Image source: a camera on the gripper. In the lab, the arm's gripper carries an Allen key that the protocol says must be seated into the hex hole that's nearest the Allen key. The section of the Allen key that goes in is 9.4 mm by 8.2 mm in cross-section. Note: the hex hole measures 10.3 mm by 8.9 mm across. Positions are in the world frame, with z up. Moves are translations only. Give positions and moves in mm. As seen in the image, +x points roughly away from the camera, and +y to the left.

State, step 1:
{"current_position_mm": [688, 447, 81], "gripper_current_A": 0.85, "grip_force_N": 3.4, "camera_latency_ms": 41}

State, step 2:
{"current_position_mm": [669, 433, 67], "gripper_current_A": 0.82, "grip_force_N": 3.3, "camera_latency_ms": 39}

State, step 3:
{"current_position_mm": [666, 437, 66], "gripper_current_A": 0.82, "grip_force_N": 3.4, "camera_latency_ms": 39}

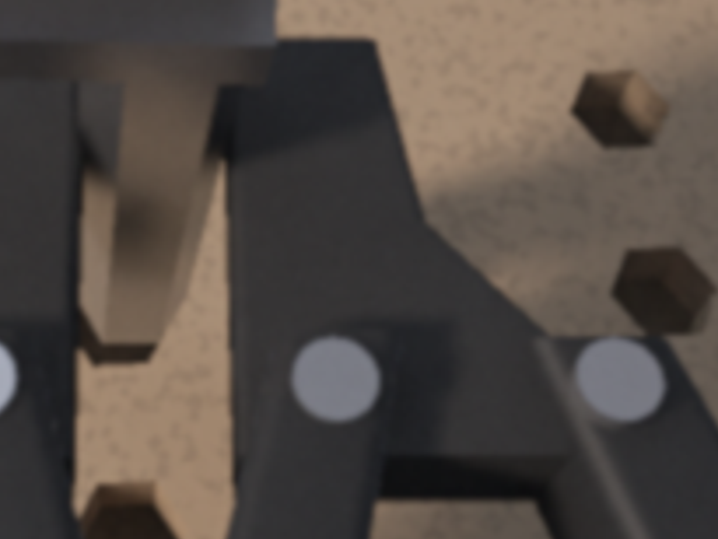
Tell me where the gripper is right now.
[666, 437, 66]
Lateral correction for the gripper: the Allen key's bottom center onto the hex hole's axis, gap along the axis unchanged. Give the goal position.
[669, 438, 66]
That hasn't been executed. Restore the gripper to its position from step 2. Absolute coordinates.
[669, 433, 67]
